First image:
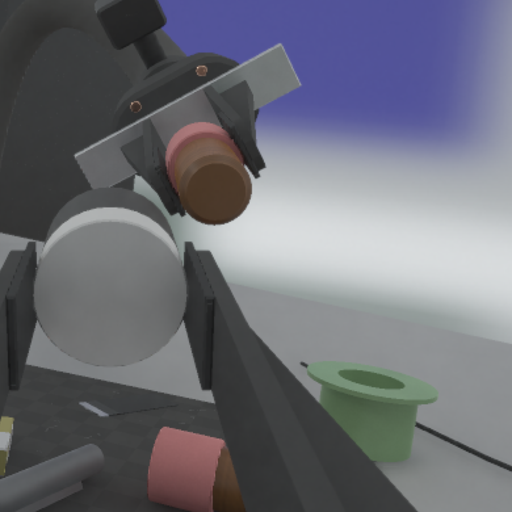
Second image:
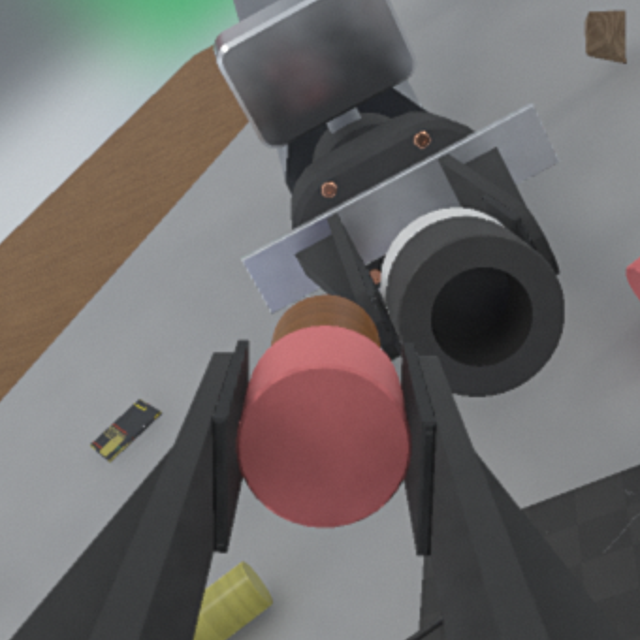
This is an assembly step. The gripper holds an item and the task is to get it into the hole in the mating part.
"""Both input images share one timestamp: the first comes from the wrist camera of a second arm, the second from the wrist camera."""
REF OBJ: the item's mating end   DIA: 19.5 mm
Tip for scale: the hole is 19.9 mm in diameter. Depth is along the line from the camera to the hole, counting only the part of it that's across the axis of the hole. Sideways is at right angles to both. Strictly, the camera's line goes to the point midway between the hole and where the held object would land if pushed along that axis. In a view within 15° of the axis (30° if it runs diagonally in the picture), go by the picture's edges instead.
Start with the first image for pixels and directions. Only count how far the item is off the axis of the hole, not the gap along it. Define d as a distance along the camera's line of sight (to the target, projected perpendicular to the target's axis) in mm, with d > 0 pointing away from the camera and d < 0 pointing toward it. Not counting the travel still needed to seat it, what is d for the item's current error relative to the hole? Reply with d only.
-3.8
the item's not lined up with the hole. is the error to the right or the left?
to the right
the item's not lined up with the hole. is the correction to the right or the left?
to the left
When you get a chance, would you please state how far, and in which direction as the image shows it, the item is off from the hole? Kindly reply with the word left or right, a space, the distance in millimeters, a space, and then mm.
right 30.6 mm
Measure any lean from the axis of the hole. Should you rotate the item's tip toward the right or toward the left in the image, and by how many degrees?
Toward the right, 2.8°
